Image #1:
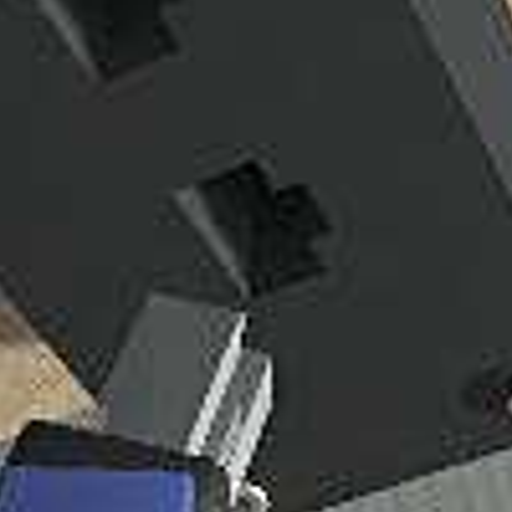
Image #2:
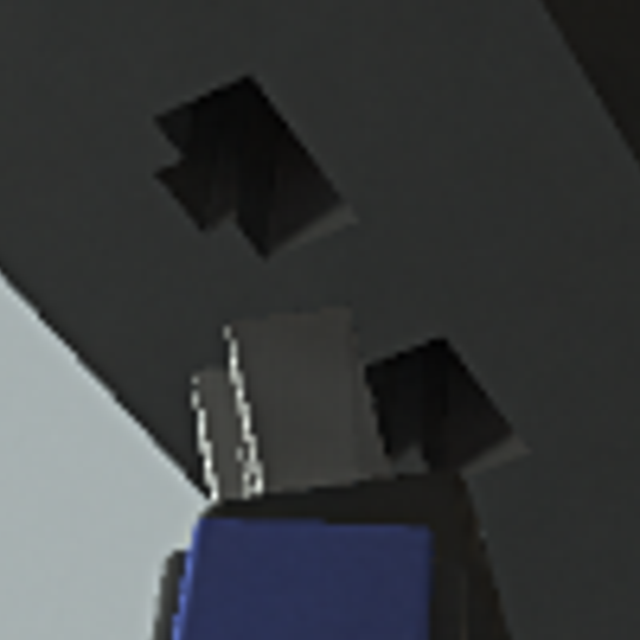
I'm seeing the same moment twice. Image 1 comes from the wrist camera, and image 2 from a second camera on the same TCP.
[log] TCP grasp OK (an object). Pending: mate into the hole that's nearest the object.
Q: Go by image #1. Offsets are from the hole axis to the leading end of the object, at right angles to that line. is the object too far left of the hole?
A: yes
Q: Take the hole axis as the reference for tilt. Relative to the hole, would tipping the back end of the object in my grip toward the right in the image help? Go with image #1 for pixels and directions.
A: Yes
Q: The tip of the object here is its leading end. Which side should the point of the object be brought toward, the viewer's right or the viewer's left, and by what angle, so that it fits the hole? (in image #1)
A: The viewer's left, 14°
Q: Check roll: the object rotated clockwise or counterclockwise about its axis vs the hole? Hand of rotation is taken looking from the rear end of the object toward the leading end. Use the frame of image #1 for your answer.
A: Clockwise
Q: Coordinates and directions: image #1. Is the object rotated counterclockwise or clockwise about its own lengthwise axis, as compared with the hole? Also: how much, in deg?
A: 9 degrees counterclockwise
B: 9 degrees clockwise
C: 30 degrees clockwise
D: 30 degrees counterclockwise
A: C
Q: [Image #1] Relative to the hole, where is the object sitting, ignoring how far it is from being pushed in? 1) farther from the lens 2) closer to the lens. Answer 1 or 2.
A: 2
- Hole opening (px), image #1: (251, 233)
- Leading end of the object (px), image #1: (197, 361)
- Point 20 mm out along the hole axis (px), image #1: (242, 423)
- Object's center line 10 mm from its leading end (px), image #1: (154, 462)
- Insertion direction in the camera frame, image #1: [0.02, -0.82, 0.57]
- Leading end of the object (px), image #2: (292, 388)
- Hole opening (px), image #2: (257, 170)
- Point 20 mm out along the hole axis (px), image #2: (223, 408)
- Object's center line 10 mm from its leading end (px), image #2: (321, 515)
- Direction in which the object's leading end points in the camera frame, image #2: [-0.22, -0.80, 0.56]
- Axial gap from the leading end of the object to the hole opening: 16.1 mm
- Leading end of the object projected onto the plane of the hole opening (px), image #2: (315, 199)
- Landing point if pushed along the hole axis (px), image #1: (207, 210)
